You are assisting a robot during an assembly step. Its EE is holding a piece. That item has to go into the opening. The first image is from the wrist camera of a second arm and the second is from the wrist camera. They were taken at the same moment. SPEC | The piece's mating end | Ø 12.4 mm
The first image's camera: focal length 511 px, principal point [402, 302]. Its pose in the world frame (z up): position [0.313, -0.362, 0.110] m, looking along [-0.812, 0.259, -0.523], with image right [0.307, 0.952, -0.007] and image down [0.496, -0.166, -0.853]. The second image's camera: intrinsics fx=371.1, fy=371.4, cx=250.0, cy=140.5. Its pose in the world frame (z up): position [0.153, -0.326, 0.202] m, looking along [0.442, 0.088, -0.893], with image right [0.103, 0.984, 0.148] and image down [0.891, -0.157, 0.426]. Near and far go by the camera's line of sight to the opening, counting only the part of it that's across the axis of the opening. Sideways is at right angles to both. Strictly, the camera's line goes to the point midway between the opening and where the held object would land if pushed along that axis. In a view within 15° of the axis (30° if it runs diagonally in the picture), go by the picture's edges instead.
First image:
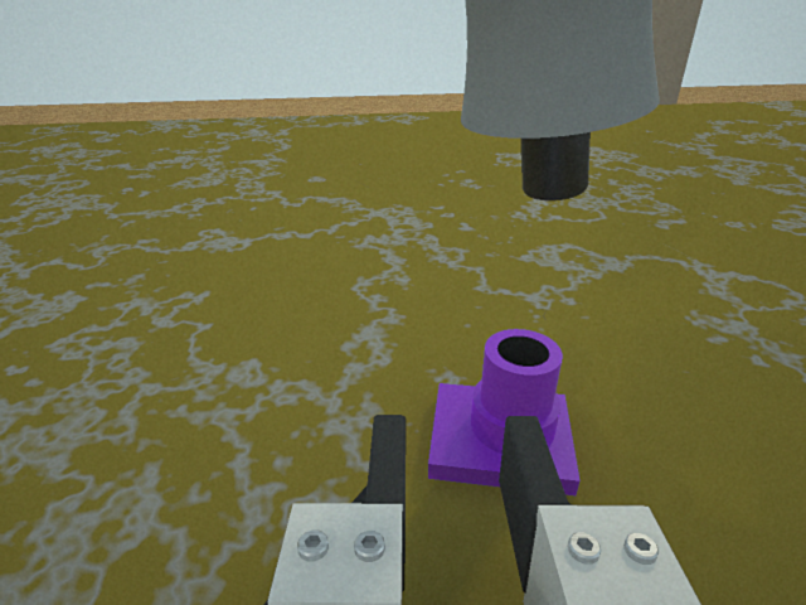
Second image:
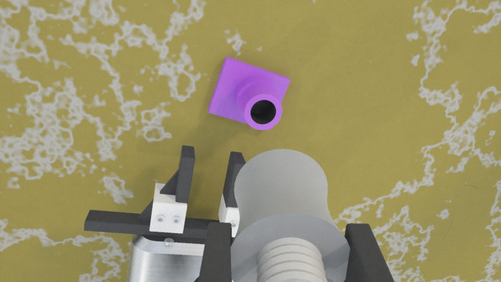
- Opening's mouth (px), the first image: [523, 350]
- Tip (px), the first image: [554, 188]
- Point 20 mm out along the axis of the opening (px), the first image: [533, 281]
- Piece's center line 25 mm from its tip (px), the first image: [555, 48]
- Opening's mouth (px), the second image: [263, 112]
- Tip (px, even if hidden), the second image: [278, 169]
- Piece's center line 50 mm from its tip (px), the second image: [288, 259]
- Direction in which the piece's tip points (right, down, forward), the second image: [0.01, -0.43, 0.90]
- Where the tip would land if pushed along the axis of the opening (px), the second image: [259, 125]
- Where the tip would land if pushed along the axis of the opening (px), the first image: [527, 368]

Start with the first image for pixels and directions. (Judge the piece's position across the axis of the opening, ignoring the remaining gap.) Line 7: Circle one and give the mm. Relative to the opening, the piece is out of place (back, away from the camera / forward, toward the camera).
Forward, toward the camera, 7.1 mm

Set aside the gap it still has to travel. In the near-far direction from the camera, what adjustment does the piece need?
Move it farther from the camera.

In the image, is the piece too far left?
No

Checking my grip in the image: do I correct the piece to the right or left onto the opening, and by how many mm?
Left, 1.6 mm

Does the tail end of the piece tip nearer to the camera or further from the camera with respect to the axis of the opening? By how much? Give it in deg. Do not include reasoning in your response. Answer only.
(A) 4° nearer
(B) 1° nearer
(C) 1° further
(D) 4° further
A

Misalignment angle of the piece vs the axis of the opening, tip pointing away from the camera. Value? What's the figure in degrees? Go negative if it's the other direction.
4

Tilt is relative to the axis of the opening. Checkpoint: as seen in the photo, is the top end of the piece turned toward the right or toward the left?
left

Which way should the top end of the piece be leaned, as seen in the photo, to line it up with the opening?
Right
